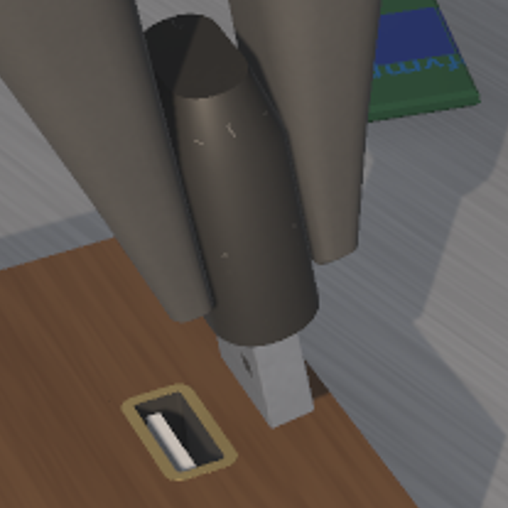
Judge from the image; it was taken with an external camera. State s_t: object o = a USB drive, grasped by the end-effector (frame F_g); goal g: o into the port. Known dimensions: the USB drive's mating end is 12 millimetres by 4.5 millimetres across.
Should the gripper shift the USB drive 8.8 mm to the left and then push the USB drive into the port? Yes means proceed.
No. Tilt the USB drive's top 4.7° to the right and 6.7° away from the viewer, pivoting on its tip. Then make that move, and guide it straight in.
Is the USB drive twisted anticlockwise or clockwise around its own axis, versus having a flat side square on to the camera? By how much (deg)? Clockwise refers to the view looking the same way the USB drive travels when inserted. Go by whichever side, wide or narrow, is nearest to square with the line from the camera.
anticlockwise, 15.4°
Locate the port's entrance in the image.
(178, 431)
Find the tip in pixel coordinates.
(267, 384)
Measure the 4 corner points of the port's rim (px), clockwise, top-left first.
(132, 405), (179, 390), (226, 458), (177, 473)
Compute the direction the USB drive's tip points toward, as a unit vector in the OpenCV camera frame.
[0.12, 0.72, 0.68]
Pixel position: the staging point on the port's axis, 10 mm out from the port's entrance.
(166, 344)
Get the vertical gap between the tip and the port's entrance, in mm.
4.2 mm
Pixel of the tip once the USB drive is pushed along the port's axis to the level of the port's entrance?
(271, 419)
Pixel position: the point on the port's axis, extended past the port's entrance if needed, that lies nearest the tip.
(173, 395)
